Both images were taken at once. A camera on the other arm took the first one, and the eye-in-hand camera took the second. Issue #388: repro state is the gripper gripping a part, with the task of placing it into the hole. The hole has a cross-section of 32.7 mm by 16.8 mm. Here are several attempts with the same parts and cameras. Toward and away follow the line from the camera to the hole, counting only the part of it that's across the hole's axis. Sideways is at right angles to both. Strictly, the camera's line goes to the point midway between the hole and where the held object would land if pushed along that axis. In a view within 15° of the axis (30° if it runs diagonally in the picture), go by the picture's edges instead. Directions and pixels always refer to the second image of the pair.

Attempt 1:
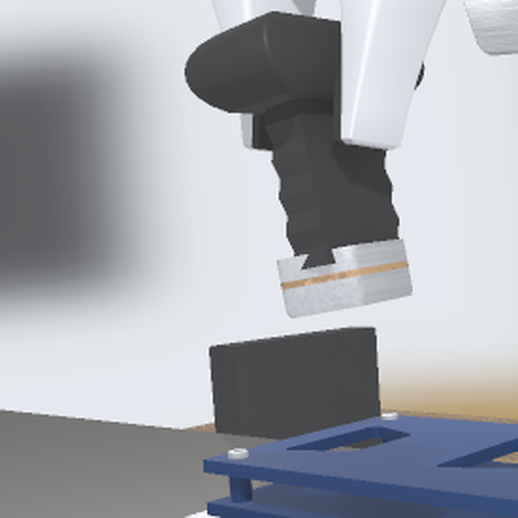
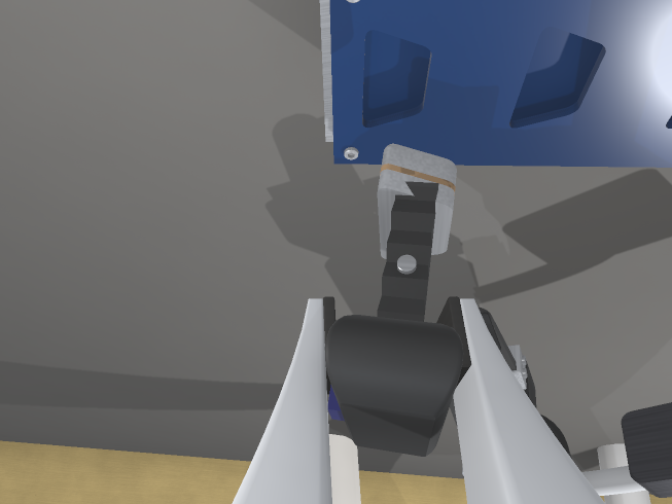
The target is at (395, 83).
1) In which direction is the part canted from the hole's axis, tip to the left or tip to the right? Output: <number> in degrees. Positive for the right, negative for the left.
6

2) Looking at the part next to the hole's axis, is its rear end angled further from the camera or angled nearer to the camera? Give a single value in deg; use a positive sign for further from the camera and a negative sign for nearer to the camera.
3

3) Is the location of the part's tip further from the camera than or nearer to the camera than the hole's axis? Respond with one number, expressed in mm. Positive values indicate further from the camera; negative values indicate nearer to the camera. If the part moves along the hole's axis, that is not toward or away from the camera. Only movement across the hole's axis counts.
4.5

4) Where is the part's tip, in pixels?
(419, 185)

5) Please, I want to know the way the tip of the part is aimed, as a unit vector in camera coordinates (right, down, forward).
[0.19, -0.91, 0.37]

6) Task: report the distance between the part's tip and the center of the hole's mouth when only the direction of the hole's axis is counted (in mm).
31.0 mm

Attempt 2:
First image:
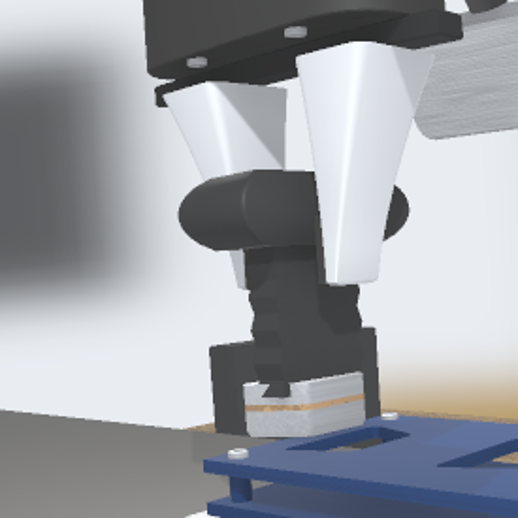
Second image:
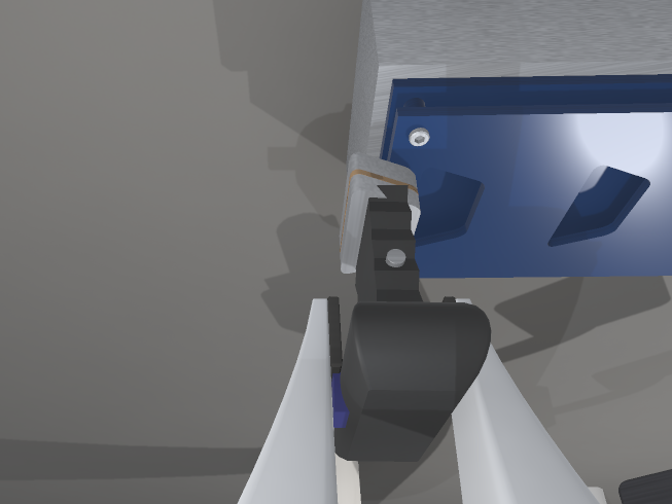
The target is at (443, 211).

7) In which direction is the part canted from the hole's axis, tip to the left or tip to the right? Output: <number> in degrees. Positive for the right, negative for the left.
1

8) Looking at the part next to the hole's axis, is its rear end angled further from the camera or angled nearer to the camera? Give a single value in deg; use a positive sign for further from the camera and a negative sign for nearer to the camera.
-1

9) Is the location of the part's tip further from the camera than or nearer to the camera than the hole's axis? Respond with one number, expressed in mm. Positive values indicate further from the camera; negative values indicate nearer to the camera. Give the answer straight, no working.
-10.9

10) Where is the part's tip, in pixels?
(375, 197)

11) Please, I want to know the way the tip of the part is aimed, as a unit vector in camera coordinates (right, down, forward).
[0.01, -0.85, 0.52]

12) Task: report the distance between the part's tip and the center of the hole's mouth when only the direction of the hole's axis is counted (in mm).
0.4 mm

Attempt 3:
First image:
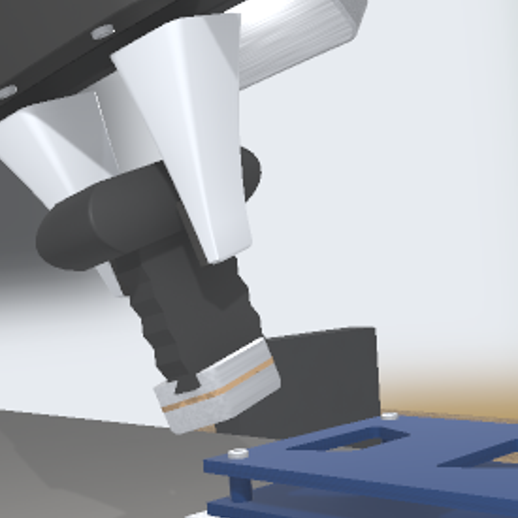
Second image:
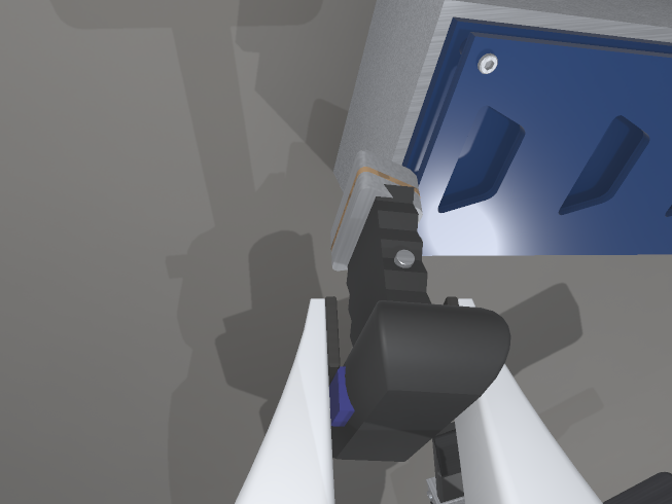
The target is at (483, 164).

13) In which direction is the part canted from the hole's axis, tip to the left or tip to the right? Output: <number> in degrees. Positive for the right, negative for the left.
18

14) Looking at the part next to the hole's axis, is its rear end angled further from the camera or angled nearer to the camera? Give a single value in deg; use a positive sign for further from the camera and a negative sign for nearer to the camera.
4

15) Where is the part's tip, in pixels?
(373, 196)

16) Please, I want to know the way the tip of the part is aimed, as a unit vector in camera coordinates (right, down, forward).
[0.00, -0.86, 0.51]

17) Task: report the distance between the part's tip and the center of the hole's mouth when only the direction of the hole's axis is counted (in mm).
7.3 mm

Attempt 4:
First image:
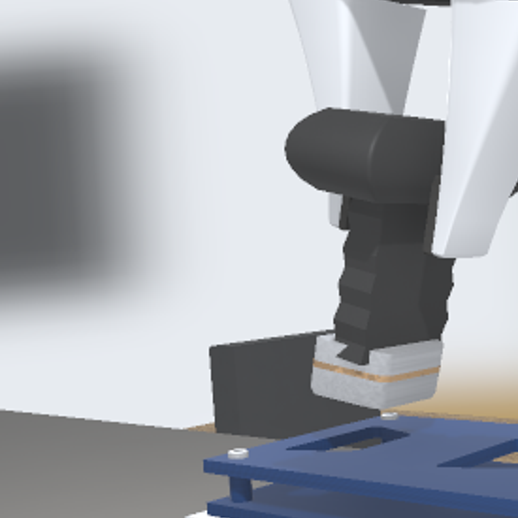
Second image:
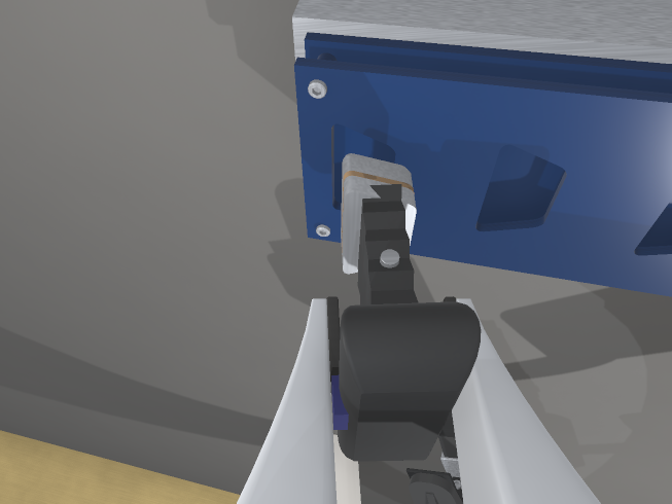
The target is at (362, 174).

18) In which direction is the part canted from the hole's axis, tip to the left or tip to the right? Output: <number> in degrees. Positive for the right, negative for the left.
-15

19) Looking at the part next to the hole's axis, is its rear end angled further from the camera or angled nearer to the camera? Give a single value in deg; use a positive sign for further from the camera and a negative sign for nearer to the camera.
-2

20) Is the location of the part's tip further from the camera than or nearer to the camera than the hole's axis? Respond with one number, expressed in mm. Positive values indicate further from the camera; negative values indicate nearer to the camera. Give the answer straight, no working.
-4.3

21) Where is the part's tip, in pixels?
(373, 196)

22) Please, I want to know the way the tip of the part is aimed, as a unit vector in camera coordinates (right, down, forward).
[0.00, -0.86, 0.51]

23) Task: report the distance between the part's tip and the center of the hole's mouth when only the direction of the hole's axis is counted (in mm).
10.6 mm

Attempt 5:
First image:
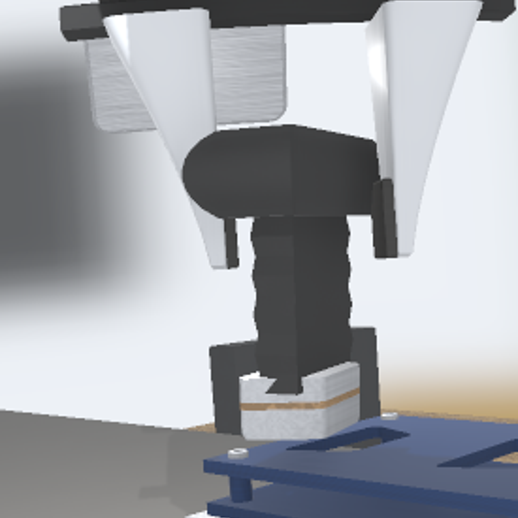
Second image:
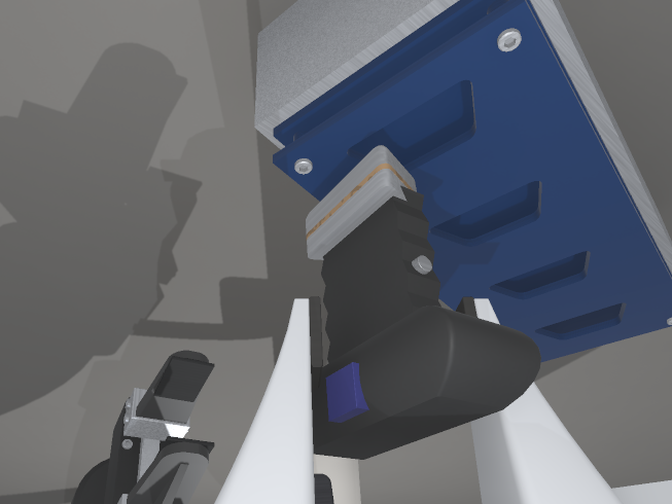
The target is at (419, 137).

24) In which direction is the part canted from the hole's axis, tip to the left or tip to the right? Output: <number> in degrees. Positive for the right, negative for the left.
-1

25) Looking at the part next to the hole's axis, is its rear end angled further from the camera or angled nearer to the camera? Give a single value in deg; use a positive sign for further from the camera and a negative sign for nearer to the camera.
3

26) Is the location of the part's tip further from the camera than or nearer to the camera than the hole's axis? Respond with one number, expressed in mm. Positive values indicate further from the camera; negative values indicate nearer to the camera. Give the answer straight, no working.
9.4

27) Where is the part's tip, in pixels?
(364, 192)

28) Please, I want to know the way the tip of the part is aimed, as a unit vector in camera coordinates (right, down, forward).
[-0.03, -0.88, 0.47]

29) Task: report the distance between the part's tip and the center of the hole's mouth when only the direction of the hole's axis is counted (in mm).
5.9 mm
